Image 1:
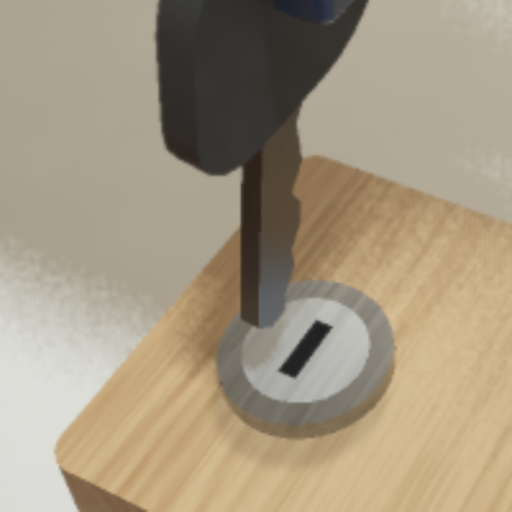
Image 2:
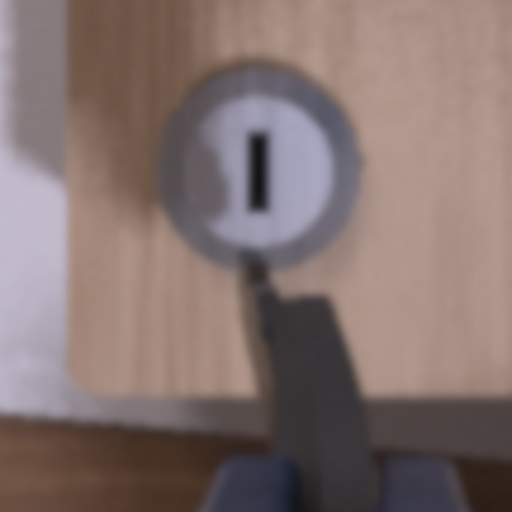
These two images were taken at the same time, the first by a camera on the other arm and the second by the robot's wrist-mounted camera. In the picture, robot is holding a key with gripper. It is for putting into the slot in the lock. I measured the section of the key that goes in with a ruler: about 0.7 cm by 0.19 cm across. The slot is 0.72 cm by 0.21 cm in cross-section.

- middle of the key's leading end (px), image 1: (270, 314)
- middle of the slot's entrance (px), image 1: (305, 348)
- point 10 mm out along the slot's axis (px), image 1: (294, 286)
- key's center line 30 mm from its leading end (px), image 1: (277, 103)
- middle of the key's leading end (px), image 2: (248, 262)
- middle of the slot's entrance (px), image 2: (258, 171)
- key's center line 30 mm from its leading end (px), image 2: (294, 439)
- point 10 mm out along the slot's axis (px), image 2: (250, 214)
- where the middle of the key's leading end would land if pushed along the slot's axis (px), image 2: (256, 216)
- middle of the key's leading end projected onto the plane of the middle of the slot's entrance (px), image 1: (283, 377)
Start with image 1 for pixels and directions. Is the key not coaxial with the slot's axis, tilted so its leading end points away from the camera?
yes
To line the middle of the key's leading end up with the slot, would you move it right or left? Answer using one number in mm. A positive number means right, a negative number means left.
3
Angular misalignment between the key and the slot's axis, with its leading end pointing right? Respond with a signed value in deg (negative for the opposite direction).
-7
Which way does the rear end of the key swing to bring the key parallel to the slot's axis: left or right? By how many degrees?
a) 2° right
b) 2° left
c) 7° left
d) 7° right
c
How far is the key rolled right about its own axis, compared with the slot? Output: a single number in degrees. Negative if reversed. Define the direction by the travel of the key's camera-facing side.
0
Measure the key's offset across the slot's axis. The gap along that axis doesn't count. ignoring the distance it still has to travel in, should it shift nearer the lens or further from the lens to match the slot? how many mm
further from the lens, 3 mm
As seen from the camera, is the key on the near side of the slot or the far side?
near
